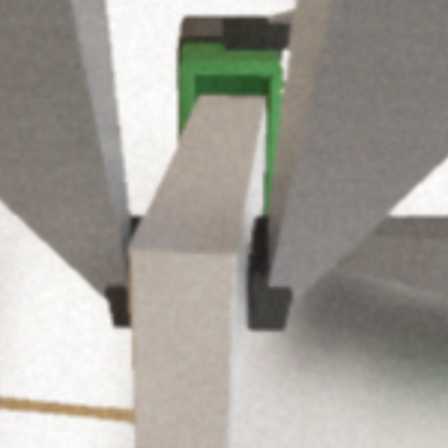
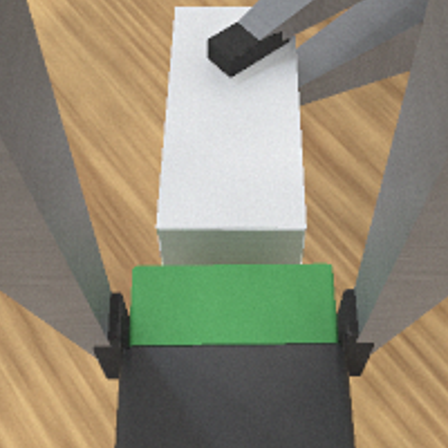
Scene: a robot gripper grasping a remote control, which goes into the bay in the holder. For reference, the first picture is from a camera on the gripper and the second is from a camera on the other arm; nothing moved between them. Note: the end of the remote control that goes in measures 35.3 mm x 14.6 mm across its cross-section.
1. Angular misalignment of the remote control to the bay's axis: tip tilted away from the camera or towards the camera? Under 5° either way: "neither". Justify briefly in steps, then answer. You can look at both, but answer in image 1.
Tip at (231, 173)
50 mm back along its center line: (208, 260)
If it were straight, that would be at (239, 266)
The difference has a component of 7.9 px towards the camera
At about 5.09 px/mm, that's 7.9 / 5.09 = 1.6 mm
Its back end leans asin(1.6 / 50) = 2° that way, so its tip points away from the camera
So: neither
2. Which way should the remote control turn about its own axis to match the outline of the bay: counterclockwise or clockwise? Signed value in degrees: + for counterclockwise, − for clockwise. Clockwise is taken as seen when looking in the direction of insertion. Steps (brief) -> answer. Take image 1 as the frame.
Across its tip, its midline runs from (201, 172) to (261, 174)
Matched to the bay, that would run from (201, 172) to (261, 174)
So it's rolled about 0°
So: 0
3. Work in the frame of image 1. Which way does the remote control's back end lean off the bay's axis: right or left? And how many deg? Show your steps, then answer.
Tip at (231, 173)
50 mm back along its center line: (208, 260)
If it were straight, that would be at (239, 266)
The difference has a component of 29.5 px left
At about 5.6 px/mm, that's 29.5 / 5.6 = 5.3 mm
Its back end leans asin(5.3 / 50) = 6° that way, so its tip points right
So: 6° left
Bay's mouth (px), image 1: (229, 155)
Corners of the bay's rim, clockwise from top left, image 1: (193, 75), (269, 76), (263, 230), (192, 229)
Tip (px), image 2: (231, 249)
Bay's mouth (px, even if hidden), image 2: (233, 291)
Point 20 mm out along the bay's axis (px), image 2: (232, 222)
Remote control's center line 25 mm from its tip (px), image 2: (232, 174)
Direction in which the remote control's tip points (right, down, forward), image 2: [0.00, 0.86, -0.51]
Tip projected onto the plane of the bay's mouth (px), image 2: (232, 291)
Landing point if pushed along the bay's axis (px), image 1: (230, 156)
